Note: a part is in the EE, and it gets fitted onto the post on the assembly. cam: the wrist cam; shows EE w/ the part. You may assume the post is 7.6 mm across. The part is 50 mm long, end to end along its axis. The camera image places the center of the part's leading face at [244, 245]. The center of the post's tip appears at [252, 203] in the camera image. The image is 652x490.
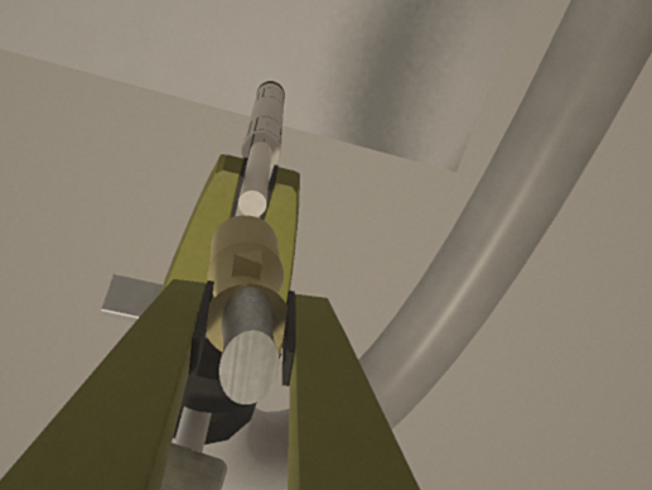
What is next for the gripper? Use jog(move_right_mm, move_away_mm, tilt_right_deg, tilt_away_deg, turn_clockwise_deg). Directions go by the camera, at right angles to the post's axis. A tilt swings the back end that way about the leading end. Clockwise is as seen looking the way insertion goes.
jog(0.2, -2.5, -5, 0, 0)
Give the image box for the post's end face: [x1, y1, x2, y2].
[238, 190, 266, 216]
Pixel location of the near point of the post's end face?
[254, 191]
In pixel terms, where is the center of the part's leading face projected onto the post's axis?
[247, 235]
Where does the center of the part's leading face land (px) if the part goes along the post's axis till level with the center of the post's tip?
[250, 212]
